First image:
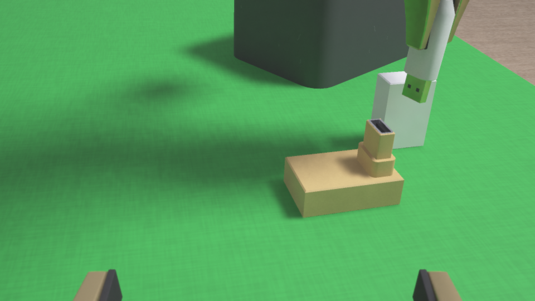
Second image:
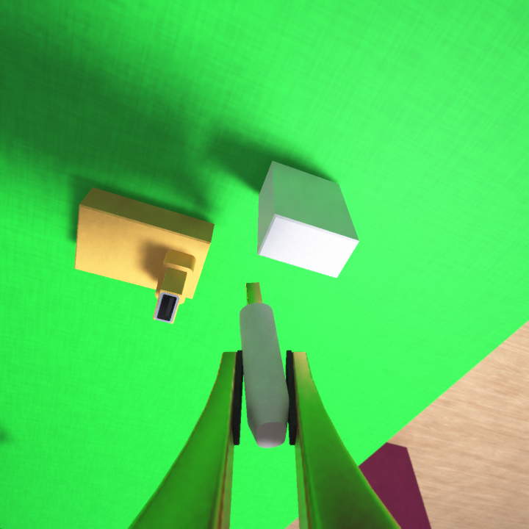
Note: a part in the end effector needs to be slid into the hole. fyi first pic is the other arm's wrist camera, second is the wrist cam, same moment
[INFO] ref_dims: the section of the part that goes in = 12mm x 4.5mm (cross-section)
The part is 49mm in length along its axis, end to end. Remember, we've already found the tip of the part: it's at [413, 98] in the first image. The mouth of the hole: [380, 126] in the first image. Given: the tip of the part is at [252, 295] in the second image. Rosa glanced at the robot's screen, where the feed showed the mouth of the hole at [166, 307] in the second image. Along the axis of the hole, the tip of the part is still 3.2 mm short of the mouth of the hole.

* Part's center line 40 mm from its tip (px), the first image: [435, 17]
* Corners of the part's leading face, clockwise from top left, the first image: [401, 94], [407, 93], [426, 102], [420, 103]
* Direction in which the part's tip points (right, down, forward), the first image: [-0.13, 0.89, 0.45]
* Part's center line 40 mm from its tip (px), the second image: [266, 401]
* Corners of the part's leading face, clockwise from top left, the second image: [245, 282], [259, 281], [259, 308], [246, 309]
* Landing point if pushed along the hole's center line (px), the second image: [253, 289]
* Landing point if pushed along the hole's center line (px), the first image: [412, 104]

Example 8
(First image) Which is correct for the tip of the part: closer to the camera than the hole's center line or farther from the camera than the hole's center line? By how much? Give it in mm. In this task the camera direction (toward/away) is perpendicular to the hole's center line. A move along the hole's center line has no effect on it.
Farther, 29.2 mm

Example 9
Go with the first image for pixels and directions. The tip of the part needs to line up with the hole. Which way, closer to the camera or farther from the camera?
Closer

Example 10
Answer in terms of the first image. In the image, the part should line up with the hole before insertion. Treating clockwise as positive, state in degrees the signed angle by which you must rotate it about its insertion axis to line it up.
+20°

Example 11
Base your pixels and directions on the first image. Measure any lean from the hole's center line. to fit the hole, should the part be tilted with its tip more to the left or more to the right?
right

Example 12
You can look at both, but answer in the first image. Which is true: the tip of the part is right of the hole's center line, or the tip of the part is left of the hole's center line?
Right

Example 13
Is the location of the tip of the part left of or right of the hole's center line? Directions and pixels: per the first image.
Right

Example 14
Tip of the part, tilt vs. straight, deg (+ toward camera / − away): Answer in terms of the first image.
5°
